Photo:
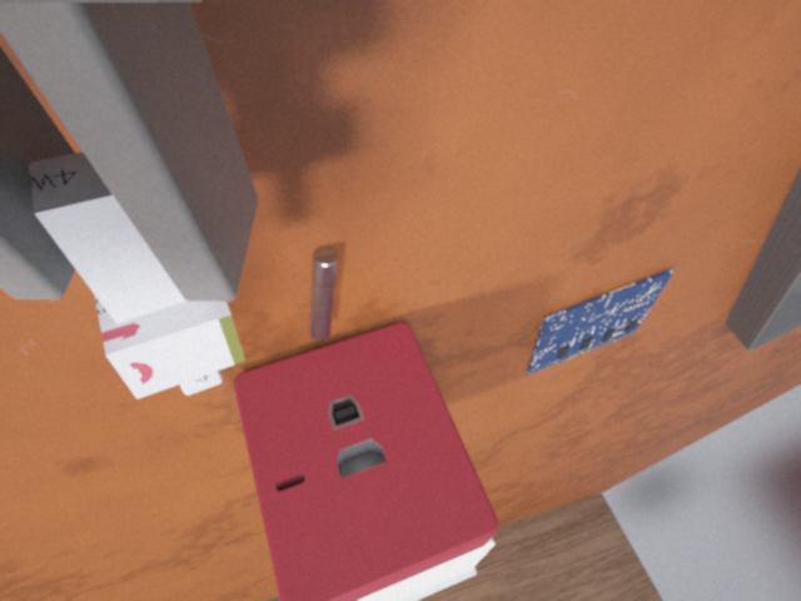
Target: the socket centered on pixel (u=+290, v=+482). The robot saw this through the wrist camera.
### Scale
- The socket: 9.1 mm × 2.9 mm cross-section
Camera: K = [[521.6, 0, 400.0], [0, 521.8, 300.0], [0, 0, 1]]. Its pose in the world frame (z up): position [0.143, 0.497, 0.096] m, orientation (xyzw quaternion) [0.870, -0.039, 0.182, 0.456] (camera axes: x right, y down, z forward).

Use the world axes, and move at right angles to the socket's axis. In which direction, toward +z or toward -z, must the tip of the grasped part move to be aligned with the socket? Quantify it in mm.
6.6 mm +z
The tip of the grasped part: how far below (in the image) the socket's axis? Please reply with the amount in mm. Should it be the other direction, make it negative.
-4.0
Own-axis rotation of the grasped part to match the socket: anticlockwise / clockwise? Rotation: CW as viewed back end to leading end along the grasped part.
clockwise
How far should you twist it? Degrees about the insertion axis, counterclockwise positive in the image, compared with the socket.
-6
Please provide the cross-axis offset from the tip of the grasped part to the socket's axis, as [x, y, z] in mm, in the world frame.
[6.2, 0.6, 6.6]
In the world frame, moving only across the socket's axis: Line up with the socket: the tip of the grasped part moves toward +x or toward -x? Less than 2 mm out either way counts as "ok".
+x
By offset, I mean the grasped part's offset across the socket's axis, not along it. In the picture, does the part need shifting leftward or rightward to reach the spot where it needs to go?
It needs shifting rightward.
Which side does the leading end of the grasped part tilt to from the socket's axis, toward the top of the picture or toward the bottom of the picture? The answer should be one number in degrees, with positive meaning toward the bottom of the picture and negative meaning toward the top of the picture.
+4
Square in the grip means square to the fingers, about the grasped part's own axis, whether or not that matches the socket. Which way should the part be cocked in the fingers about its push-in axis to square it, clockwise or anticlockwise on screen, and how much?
clockwise, 28°
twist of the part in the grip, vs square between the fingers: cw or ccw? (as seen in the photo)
ccw
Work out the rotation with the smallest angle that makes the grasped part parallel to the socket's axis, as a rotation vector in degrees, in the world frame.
[2, 0, 5]
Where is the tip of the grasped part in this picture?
(203, 385)
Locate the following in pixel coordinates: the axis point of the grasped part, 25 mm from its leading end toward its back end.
(170, 316)
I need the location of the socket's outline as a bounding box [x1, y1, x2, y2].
[275, 474, 305, 491]
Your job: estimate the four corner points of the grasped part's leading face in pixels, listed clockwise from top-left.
(183, 389), (221, 375), (223, 382), (185, 396)
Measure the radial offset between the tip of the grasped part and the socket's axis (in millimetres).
9.1
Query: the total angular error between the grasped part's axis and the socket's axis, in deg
5
